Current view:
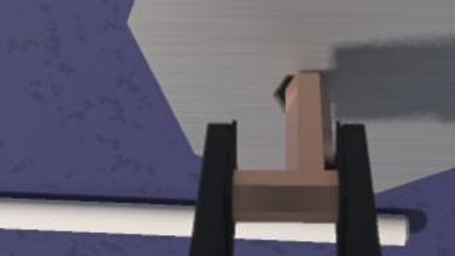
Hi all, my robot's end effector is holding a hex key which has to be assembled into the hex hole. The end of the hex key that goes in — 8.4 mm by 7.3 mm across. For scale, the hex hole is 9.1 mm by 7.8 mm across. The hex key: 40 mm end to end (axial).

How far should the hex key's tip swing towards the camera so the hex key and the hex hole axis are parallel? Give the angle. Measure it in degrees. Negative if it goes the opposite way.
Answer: 0

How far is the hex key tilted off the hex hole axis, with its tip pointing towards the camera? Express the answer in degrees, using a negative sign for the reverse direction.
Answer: 0
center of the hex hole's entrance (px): (299, 95)
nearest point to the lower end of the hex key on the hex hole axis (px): (299, 95)
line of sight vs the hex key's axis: 29°
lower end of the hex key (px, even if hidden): (307, 88)
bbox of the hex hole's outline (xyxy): [277, 77, 321, 112]
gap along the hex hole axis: 0.1 mm

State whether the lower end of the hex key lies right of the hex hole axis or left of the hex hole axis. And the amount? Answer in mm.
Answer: right, 1.5 mm

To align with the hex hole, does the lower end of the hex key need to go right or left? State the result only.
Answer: left

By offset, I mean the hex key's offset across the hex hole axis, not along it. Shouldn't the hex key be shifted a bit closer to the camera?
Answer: No

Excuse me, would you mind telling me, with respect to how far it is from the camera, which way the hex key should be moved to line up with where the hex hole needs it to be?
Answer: Farther from the camera
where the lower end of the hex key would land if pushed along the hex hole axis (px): (307, 87)
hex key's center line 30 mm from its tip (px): (310, 177)

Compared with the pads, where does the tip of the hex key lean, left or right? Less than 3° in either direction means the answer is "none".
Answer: none
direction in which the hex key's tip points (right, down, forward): [0.02, -0.40, 0.92]
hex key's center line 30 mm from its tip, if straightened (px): (310, 177)
